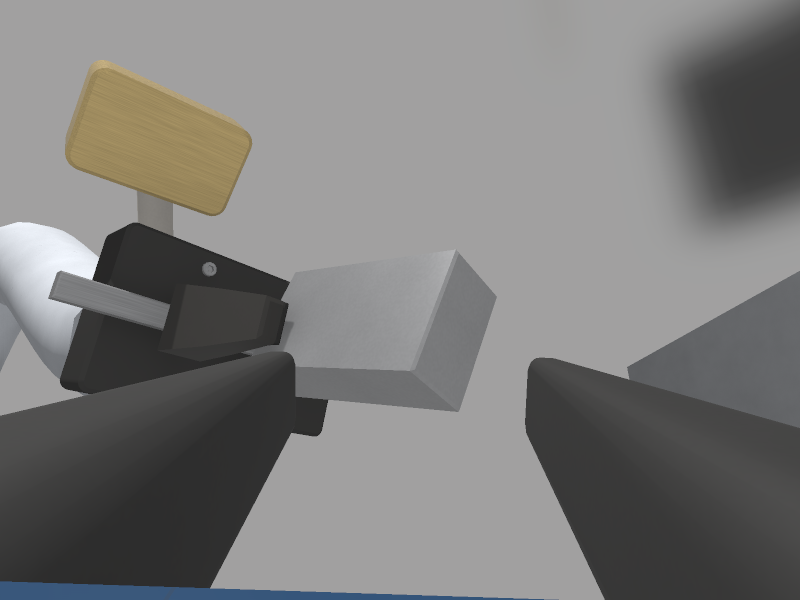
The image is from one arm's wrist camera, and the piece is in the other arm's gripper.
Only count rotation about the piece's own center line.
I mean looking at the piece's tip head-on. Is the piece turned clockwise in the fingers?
yes
